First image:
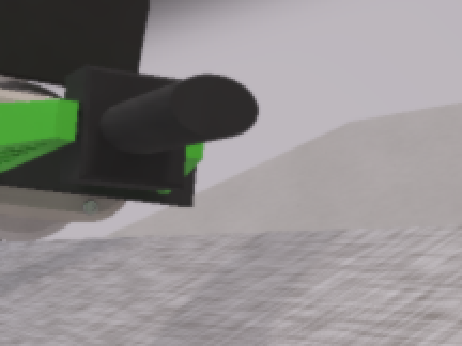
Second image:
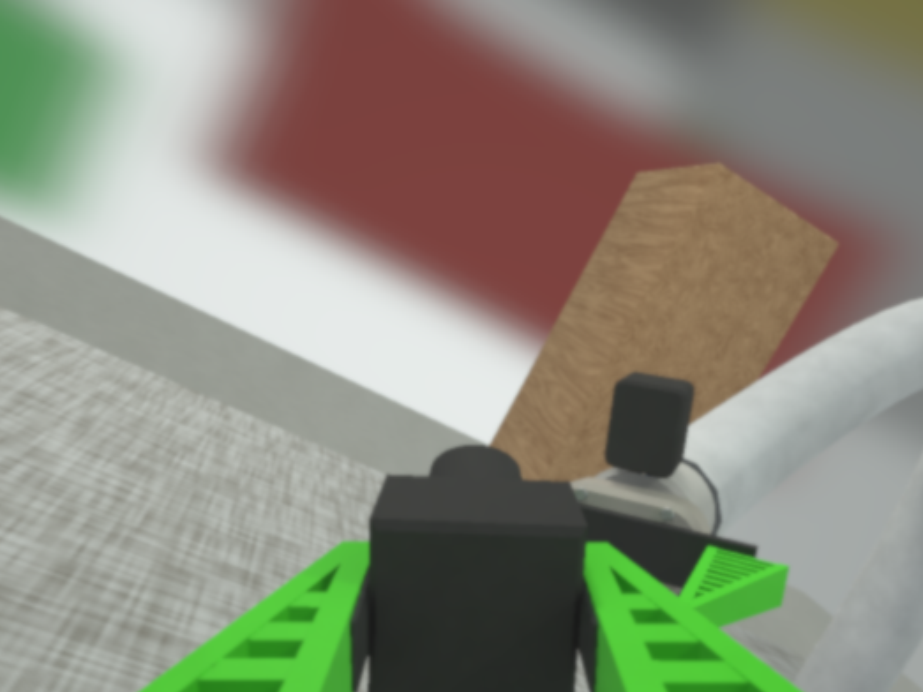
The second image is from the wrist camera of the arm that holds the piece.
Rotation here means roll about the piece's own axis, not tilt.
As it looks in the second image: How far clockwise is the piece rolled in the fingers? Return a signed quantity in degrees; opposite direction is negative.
+2
